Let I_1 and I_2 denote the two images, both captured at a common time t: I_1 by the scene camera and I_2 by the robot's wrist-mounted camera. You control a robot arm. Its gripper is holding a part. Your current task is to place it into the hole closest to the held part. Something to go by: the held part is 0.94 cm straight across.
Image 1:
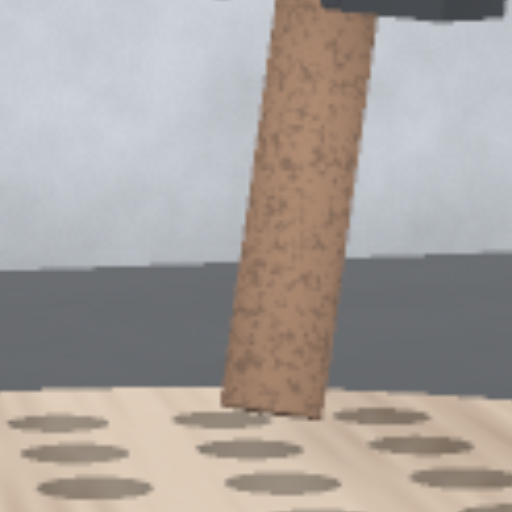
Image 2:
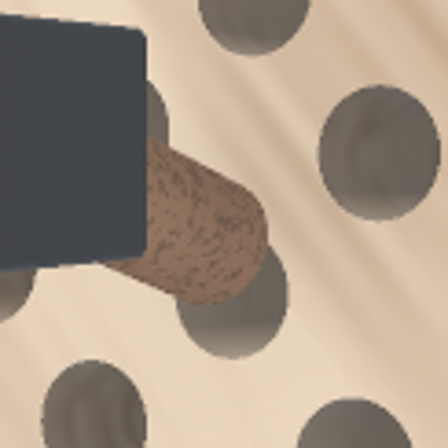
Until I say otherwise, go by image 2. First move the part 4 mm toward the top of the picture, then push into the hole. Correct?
Not yet. That move goes the wrong way. Swing the part's tail end 14° toward the bottom of the picture, pivoting on its tip. Move the part 4 mm toward the bottom of the picture. Then guide it straight in.
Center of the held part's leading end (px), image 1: (270, 412)
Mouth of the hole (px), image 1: (250, 449)
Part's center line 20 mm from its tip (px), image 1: (301, 193)
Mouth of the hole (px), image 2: (230, 293)
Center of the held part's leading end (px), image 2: (211, 241)
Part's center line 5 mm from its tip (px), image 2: (176, 225)
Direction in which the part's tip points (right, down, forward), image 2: [0.52, 0.27, 0.81]
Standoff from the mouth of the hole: 3 mm
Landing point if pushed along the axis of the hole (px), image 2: (230, 241)
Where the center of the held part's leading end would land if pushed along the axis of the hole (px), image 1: (270, 442)

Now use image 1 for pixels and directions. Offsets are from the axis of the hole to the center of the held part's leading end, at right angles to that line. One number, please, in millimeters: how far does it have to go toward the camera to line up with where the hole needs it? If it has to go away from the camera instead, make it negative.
+3 mm

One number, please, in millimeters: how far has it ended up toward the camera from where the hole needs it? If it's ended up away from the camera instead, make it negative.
-3 mm
